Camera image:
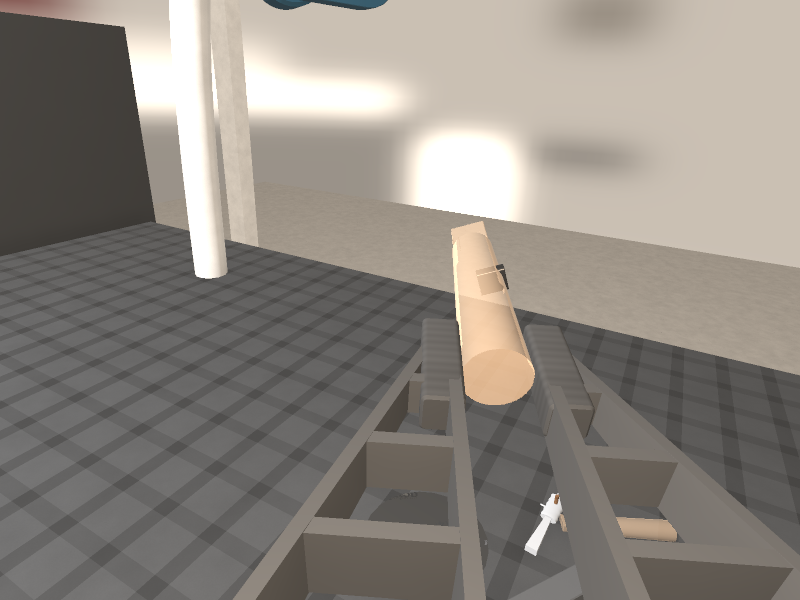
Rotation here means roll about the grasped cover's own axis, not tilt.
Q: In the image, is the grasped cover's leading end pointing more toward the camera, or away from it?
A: away

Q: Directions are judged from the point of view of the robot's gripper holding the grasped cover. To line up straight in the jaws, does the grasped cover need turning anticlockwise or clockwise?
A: clockwise

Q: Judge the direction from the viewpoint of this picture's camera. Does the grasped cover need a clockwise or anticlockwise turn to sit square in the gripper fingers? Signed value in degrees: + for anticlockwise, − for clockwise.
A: -19

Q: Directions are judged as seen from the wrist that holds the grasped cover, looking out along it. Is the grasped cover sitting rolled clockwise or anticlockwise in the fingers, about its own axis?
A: anticlockwise
